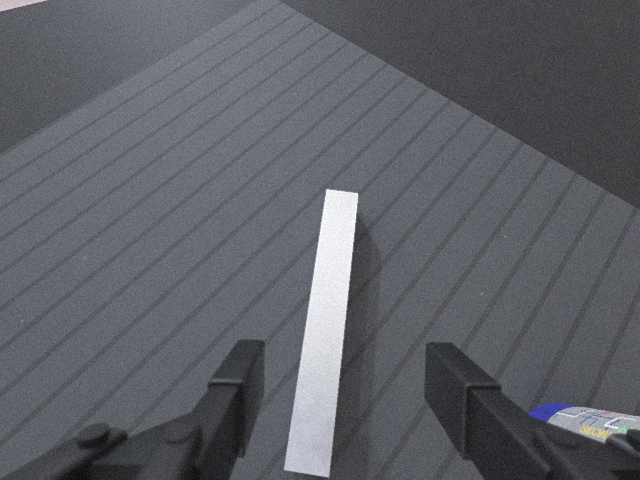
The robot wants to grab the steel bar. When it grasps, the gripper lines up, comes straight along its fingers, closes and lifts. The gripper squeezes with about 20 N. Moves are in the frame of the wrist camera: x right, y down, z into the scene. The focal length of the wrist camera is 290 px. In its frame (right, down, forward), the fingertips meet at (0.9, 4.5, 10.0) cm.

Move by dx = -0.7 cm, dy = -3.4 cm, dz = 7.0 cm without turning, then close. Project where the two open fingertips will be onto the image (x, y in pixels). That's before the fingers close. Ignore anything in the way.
(275, 257) and (370, 258)

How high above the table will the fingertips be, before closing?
1.6 cm

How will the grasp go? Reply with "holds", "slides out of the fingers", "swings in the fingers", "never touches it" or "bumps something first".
holds
